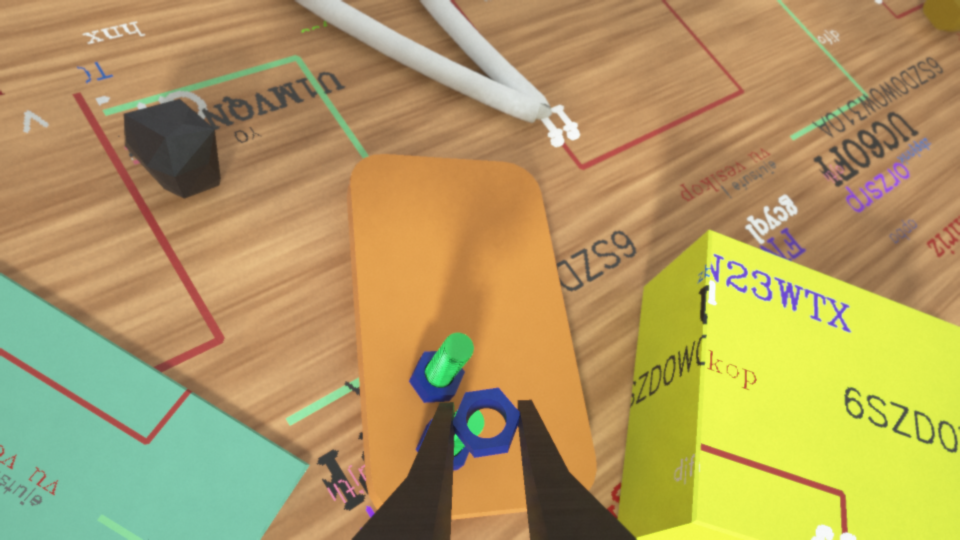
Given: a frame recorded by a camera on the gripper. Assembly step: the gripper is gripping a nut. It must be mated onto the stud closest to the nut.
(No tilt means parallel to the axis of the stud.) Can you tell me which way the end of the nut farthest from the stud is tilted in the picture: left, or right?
Left
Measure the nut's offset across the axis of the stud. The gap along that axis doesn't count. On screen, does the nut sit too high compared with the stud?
No
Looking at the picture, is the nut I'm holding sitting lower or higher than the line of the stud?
lower
